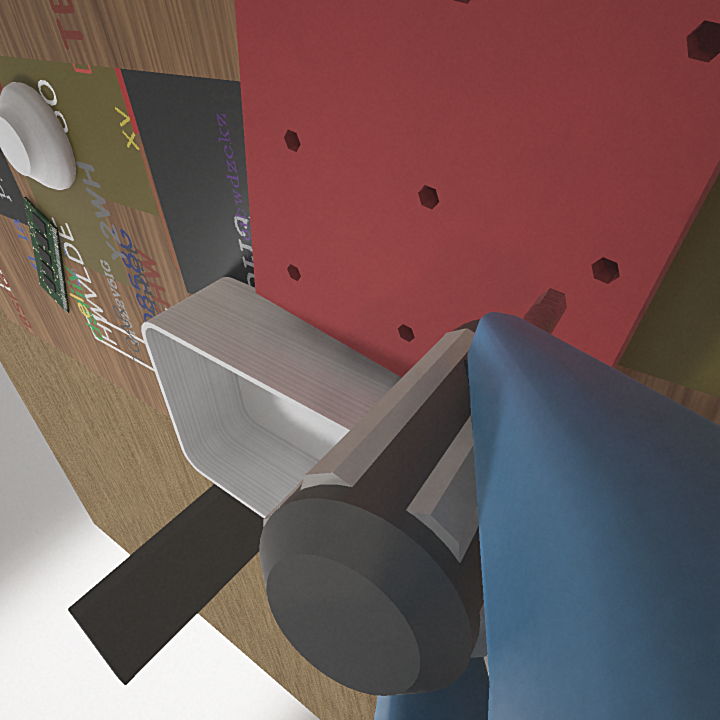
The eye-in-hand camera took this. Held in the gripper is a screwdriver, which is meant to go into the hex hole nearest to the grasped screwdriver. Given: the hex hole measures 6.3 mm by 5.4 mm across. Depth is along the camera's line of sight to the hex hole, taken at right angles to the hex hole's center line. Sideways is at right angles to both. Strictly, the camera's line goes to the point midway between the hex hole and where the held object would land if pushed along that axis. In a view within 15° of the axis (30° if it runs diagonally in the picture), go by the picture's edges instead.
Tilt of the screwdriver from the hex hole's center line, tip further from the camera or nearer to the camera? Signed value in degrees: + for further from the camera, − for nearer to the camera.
15

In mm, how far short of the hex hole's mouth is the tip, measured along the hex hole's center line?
17.9 mm

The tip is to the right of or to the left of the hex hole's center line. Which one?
Left

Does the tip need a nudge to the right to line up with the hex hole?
Yes

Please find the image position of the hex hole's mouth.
(605, 270)

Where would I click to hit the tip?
(553, 301)

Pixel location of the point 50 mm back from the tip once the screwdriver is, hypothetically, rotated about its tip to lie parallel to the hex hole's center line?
(411, 460)

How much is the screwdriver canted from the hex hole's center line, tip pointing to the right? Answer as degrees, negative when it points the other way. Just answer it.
-3

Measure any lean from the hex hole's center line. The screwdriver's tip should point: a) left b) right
b

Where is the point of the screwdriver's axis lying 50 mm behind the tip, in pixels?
(472, 424)

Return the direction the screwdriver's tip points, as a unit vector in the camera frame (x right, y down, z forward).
[0.47, -0.39, 0.79]

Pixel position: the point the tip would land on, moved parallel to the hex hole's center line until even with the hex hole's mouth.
(587, 263)
